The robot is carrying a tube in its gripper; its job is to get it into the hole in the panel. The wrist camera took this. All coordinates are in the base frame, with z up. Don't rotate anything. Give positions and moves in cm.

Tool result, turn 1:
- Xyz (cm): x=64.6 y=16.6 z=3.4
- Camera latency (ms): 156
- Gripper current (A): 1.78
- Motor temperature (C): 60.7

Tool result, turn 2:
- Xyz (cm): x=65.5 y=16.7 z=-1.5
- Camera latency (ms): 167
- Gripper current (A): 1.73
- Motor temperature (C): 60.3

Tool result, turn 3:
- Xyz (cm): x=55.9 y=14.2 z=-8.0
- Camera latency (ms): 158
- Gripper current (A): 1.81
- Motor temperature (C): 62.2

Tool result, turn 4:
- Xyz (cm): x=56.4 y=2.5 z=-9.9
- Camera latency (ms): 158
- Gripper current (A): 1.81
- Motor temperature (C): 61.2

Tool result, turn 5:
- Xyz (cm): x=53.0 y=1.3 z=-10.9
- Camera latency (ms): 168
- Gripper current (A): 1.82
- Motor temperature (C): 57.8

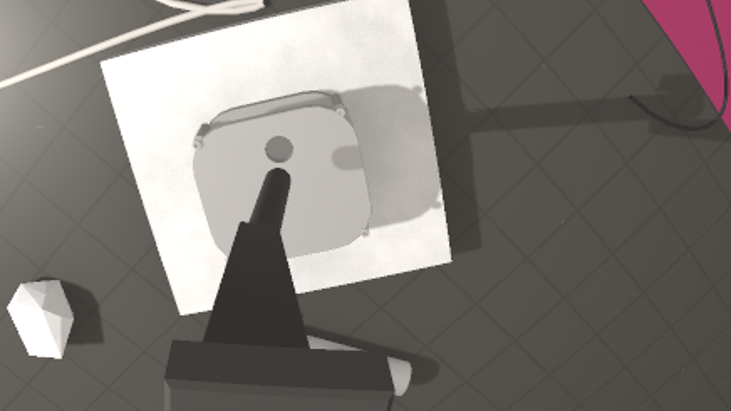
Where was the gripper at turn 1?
x=64.6 y=16.6 z=3.4
